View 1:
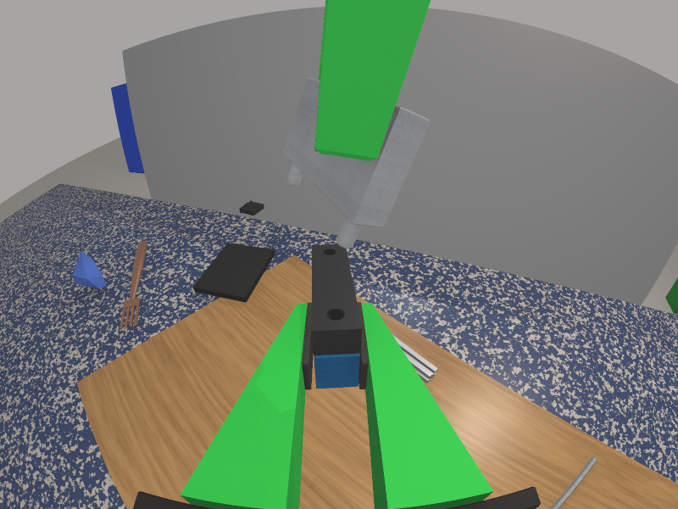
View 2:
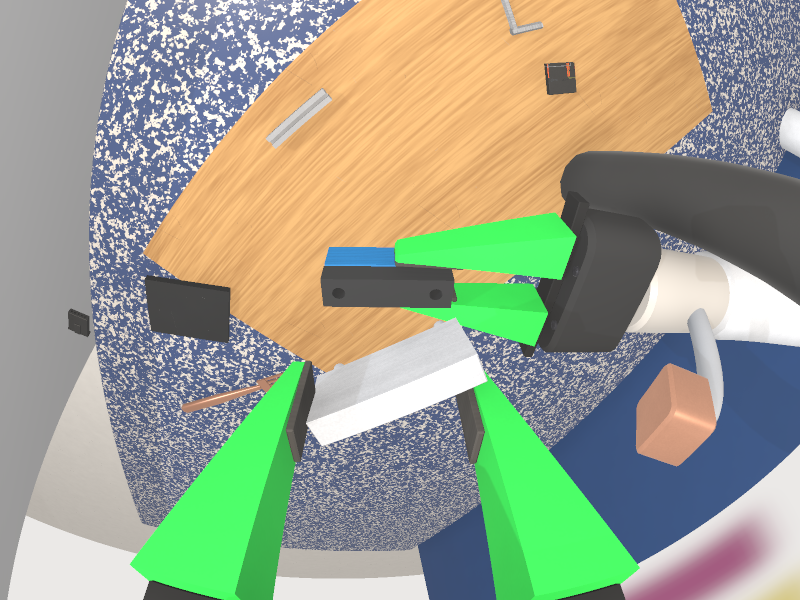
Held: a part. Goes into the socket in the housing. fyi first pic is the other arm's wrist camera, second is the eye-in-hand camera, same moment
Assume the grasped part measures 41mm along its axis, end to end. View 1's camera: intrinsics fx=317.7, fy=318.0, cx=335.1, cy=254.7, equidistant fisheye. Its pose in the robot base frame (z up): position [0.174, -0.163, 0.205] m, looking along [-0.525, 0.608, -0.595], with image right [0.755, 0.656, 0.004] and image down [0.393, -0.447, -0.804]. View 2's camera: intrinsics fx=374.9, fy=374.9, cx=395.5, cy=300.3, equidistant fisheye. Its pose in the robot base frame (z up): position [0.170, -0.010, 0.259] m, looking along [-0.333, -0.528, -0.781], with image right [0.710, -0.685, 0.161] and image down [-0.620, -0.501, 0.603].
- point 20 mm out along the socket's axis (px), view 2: (387, 323)
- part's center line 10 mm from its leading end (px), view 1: (323, 182)
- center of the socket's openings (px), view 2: (387, 294)
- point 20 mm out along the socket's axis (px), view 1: (331, 230)

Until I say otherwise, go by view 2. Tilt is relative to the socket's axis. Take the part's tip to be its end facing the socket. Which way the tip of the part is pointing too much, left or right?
It points too much to the left.

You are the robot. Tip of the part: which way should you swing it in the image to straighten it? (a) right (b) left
a
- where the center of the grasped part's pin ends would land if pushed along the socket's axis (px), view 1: (317, 280)

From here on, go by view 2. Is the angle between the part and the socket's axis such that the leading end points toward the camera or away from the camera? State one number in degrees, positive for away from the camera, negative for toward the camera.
+20

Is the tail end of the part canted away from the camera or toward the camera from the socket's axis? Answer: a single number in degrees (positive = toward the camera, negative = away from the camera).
+20
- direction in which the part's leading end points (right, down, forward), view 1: [-0.33, 0.82, 0.46]
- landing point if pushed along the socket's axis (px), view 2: (389, 304)
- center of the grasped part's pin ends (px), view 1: (314, 209)

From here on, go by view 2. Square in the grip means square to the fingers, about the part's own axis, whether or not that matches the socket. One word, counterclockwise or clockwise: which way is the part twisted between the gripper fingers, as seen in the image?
counterclockwise

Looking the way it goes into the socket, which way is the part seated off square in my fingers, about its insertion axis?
Counterclockwise
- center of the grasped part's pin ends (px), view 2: (389, 347)

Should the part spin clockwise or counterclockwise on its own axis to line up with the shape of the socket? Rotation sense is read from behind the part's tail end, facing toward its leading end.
clockwise

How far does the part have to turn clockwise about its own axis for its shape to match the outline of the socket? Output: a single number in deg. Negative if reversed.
+24

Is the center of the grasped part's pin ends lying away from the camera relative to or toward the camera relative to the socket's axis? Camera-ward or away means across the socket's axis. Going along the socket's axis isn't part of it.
away

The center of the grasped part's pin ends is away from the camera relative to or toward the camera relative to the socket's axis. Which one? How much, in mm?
away, 5.7 mm
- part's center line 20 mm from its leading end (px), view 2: (391, 371)
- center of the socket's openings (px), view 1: (332, 278)

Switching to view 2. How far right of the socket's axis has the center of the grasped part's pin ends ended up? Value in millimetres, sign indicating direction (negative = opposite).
+0.9

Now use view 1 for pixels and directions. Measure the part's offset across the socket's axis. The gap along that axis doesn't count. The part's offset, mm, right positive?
-5.7 mm
